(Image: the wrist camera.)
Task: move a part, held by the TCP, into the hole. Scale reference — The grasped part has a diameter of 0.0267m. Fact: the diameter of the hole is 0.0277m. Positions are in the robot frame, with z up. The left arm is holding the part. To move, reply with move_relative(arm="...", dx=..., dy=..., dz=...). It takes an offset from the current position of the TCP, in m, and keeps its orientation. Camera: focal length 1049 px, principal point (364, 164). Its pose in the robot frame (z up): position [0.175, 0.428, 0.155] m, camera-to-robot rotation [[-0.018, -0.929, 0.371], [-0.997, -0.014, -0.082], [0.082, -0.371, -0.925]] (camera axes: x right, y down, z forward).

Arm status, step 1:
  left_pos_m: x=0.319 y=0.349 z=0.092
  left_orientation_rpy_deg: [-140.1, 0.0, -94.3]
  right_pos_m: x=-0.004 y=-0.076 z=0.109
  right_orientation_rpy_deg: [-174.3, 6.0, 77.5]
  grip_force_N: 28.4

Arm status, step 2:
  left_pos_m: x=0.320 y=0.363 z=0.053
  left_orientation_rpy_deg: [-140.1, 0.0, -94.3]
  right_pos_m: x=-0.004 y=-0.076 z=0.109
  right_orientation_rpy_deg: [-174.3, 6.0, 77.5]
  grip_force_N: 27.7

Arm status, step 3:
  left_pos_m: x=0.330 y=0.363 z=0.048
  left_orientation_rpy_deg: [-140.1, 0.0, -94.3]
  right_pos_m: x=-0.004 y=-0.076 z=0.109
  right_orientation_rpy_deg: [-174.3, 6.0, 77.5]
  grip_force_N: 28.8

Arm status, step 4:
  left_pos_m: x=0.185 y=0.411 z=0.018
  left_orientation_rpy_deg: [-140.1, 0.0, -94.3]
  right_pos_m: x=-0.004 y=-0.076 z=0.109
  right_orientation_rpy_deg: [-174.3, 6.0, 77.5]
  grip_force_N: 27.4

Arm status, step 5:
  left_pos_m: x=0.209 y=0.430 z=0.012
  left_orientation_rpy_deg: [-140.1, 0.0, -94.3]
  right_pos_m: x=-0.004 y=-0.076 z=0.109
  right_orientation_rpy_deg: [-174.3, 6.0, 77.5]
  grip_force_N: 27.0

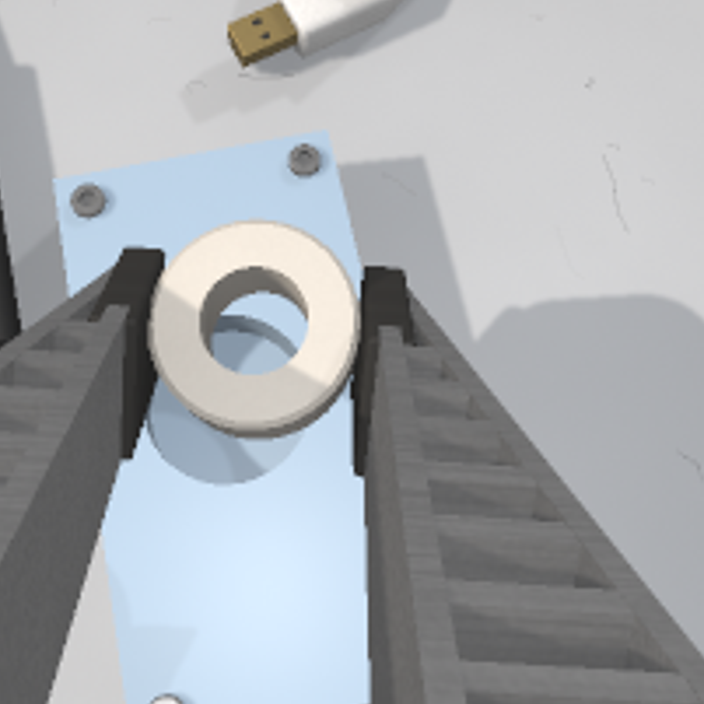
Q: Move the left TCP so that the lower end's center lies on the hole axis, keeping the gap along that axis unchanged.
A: move_relative(arm="left", dx=-0.003, dy=0.006, dz=0.000)

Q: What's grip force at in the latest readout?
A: 27.0 N

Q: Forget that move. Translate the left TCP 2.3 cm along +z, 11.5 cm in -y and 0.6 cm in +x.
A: move_relative(arm="left", dx=0.006, dy=-0.115, dz=0.023)
